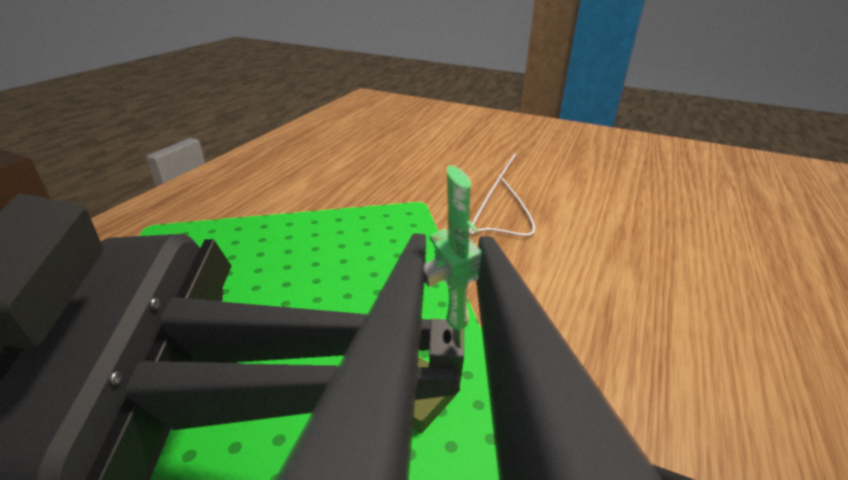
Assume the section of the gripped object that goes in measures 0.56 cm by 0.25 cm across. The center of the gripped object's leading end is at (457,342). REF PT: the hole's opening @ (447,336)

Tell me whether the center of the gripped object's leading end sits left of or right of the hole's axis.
right

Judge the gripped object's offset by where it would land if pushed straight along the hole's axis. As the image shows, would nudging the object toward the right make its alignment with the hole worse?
Yes

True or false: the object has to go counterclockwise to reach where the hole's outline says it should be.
False.

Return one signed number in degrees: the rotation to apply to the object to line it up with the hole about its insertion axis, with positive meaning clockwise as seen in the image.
31

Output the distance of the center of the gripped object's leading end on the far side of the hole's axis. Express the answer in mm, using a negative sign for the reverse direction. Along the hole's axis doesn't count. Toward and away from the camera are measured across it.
-4.0

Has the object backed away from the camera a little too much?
No

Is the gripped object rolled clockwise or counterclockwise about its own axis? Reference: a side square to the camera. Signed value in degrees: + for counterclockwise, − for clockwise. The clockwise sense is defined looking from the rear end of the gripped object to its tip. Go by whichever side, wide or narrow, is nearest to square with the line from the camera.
+32

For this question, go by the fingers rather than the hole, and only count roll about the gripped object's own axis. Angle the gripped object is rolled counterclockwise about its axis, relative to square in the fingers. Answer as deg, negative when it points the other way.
+31
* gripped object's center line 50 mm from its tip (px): (458,252)
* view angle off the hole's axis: 31 degrees
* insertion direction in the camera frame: [-0.02, 0.67, 0.74]
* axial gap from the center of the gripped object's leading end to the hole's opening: 3.1 mm
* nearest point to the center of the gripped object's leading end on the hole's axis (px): (447,332)
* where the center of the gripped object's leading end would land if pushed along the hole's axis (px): (456,347)
